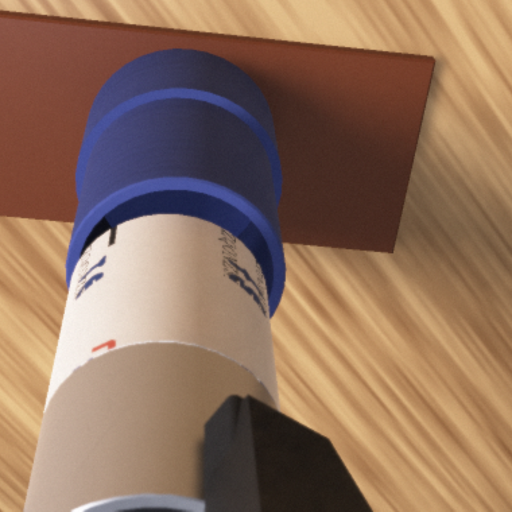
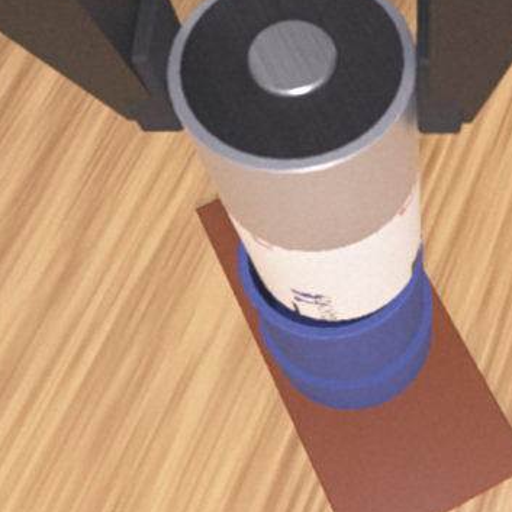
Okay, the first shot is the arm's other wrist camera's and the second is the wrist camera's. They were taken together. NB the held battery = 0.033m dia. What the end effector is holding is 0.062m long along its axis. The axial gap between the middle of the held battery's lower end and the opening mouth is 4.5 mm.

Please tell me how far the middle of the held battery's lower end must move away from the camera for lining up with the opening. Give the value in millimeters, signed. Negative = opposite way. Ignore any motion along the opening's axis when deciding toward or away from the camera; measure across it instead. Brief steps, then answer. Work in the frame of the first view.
The first view: tip at x=168, y=299, opening at x=175, y=276
The second view: tip at x=338, y=241, opening at x=330, y=249
Let g be the gap along the axis, d the offset away from the first view's camera, and s the offset to the right in the first view
s ≈ -1.1 mm
In the first view it looks 3.8 mm out along the axis: 0.54 g + 0.84 d + 0.01 s = 3.8
In the second view it looks 1.9 mm across the axis (right is positive): 0.97 d - 0.25 s = 1.9
Solving: g = 4.5 mm, d = 1.7 mm
Answer: -1.7
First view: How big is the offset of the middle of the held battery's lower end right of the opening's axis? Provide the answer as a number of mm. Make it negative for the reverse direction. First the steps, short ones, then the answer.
Tip at x=168, y=299, opening at x=175, y=276
Gap along the axis ≈ 4.5 mm
Pushed straight in, it lands at x=169, y=284
Its miss has a component of 6.5 px left
Scale that way ≈ 5.85 px/mm
Offset = 6.5 / 5.85 = 1.1 mm
Answer: -1.1
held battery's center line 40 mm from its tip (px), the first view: x=160, y=472
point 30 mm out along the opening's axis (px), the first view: x=172, y=390
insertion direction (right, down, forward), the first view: [-0.01, -0.41, 0.91]
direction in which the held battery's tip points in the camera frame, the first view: [-0.01, -0.41, 0.91]
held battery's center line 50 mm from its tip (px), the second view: x=303, y=105
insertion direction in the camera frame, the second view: [-0.02, 0.39, 0.92]
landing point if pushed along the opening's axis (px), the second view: x=340, y=249
